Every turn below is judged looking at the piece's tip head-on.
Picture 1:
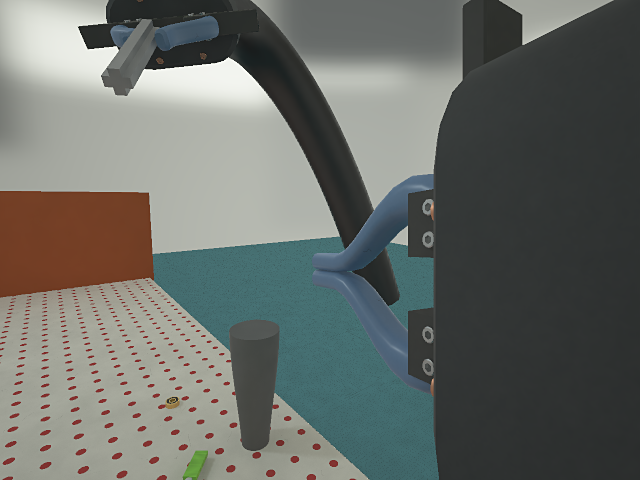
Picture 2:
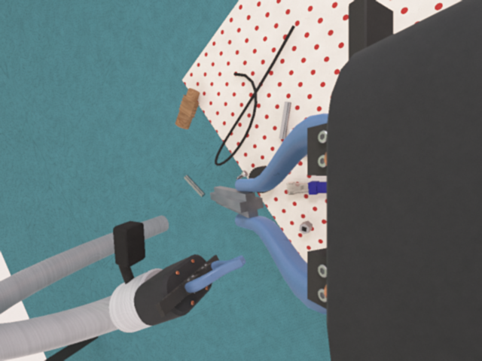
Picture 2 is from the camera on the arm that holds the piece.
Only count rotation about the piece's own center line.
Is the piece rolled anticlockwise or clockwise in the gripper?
clockwise
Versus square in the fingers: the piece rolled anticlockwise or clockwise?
clockwise
